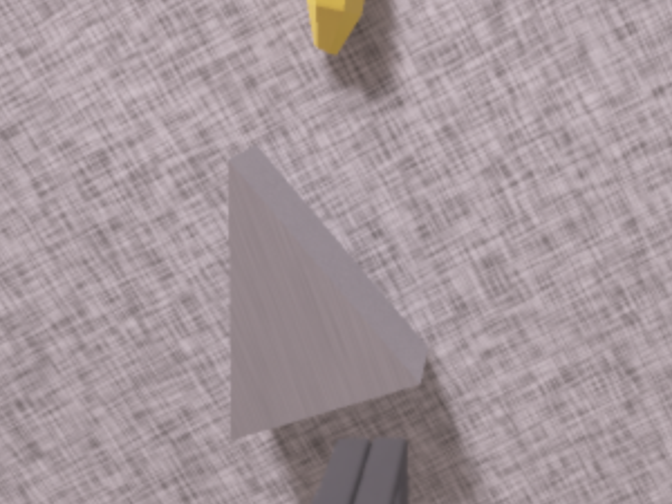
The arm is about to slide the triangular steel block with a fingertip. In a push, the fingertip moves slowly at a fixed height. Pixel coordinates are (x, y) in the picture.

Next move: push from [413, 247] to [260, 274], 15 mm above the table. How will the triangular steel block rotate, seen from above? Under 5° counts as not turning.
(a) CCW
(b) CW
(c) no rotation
a
